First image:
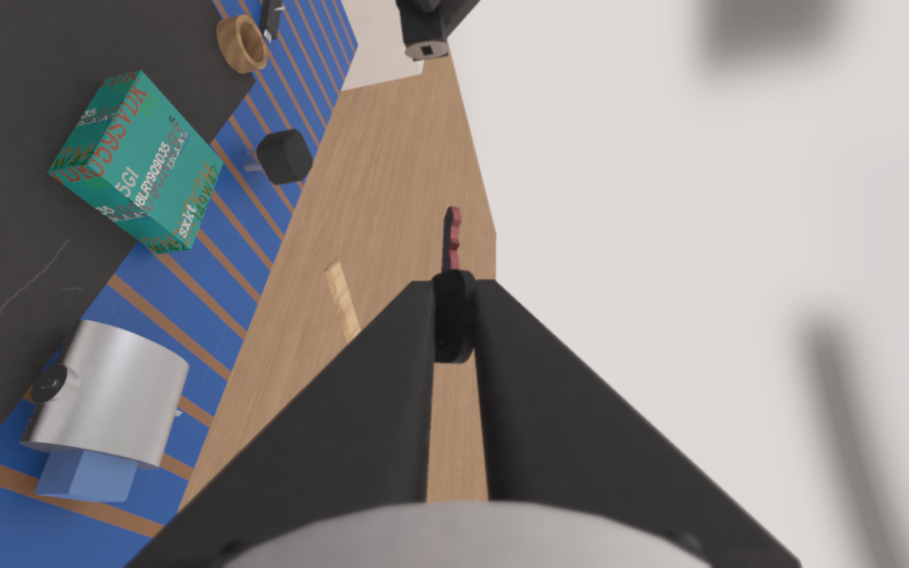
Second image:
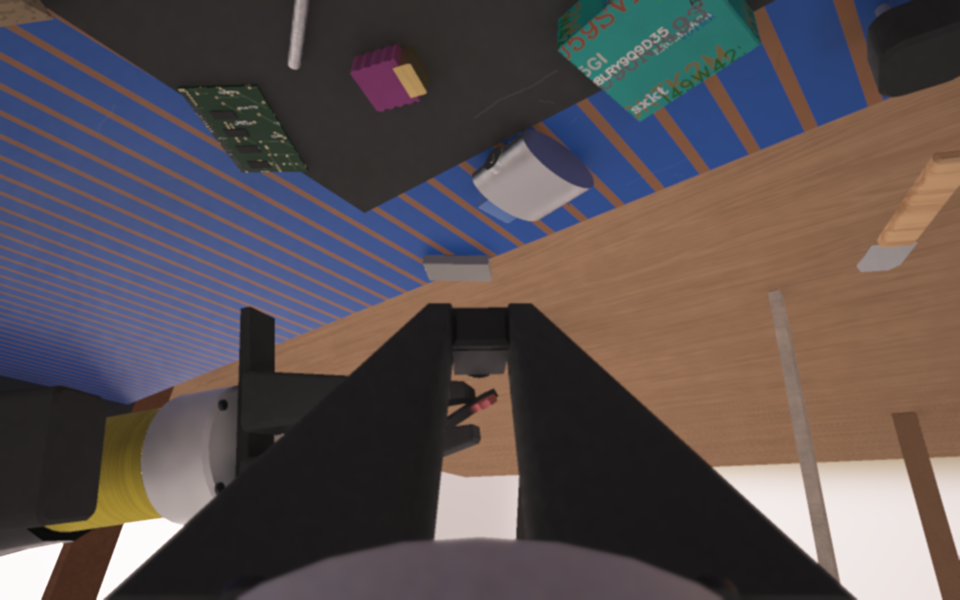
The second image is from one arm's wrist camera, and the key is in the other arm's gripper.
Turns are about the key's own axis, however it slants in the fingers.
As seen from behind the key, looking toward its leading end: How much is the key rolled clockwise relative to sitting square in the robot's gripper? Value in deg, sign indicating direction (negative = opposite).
28
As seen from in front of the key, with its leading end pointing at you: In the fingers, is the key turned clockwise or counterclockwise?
counterclockwise
